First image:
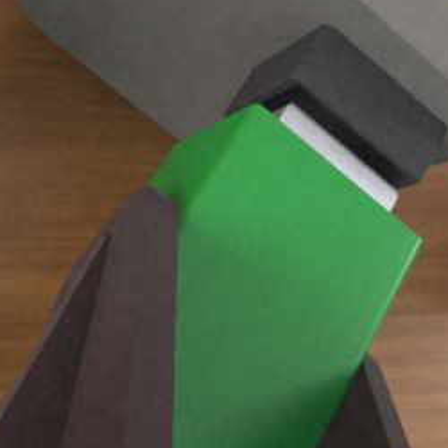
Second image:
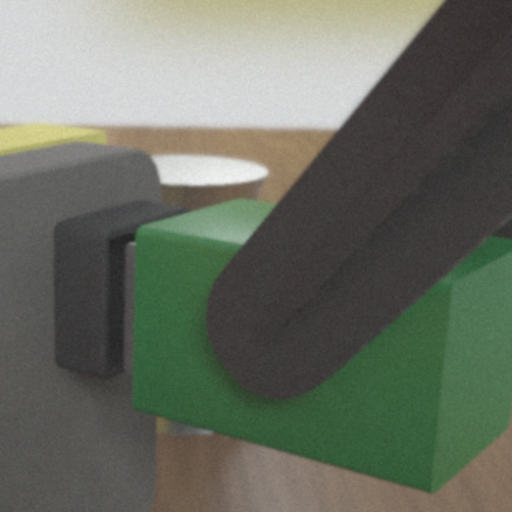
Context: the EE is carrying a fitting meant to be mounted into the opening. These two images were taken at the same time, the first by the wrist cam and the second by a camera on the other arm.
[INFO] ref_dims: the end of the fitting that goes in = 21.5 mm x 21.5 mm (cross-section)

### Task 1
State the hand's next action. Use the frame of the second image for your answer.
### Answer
It's lined up and straight, so guide it straight in.
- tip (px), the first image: (309, 160)
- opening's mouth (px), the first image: (315, 148)
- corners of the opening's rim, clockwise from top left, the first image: (231, 120), (297, 85), (408, 178), (330, 201)
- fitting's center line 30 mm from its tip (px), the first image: (211, 324)
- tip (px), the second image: (160, 294)
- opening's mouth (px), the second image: (148, 291)
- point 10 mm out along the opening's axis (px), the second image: (198, 302)
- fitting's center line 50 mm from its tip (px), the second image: (443, 354)
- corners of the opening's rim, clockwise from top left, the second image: (110, 240), (186, 217), (183, 337), (109, 369)
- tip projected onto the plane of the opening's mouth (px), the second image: (149, 291)
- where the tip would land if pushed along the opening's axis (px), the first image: (316, 148)
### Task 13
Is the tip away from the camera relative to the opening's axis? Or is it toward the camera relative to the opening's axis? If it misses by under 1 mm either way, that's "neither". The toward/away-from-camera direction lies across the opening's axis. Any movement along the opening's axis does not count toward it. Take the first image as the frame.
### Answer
neither
